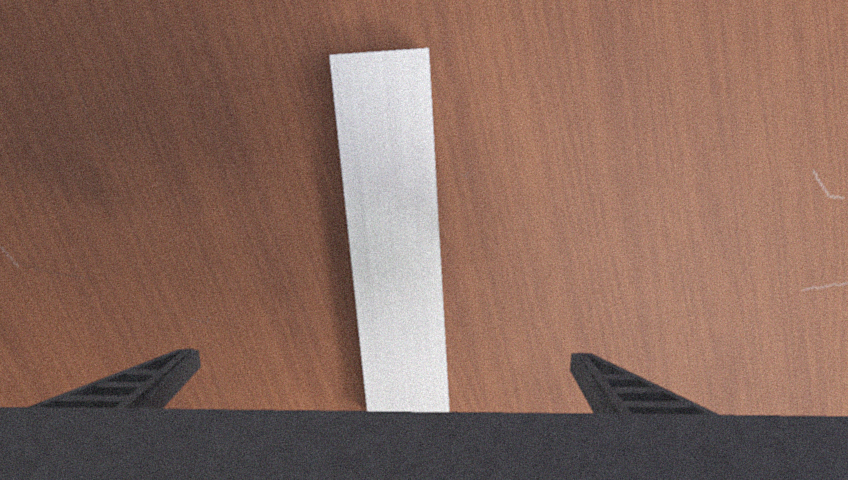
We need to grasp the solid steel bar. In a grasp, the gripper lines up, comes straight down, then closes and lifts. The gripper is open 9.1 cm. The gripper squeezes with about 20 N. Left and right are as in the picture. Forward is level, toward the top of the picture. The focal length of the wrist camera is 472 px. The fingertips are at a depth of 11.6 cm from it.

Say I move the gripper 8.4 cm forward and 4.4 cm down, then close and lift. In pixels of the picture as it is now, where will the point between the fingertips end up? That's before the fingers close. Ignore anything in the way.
(392, 24)

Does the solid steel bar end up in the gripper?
No
